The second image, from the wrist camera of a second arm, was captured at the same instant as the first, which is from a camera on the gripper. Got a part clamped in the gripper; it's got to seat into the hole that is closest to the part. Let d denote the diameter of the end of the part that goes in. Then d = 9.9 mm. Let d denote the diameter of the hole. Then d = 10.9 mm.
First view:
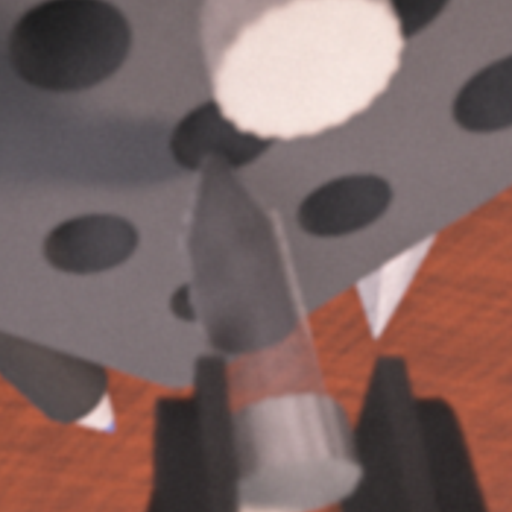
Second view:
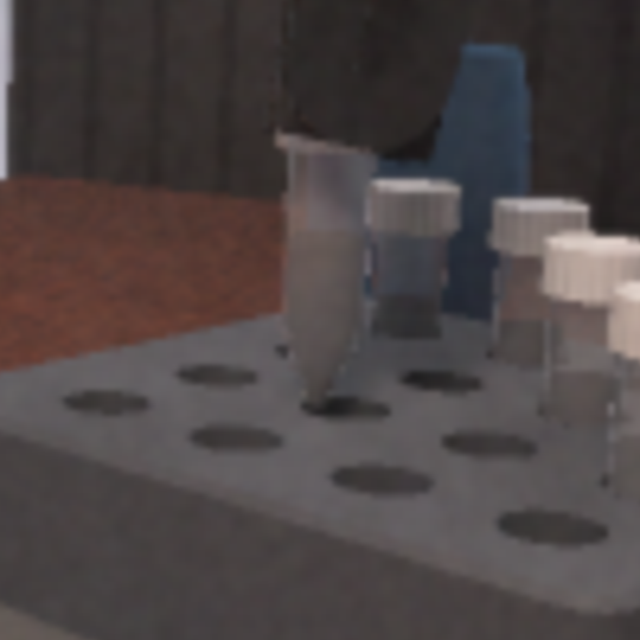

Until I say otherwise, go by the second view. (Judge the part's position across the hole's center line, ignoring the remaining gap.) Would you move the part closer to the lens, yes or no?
Yes
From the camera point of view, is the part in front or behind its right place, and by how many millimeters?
Behind, 0.7 mm
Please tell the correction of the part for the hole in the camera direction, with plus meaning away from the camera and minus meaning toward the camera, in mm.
-0.7 mm
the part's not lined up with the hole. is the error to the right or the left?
to the left
